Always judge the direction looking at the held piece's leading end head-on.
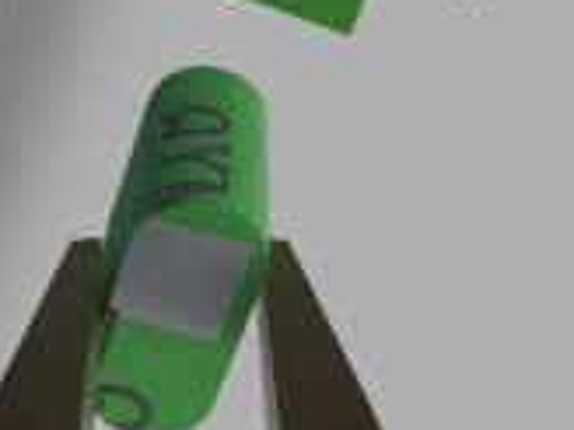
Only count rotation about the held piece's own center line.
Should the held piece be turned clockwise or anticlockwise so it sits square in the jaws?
clockwise

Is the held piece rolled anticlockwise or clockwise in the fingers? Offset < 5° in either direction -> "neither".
anticlockwise
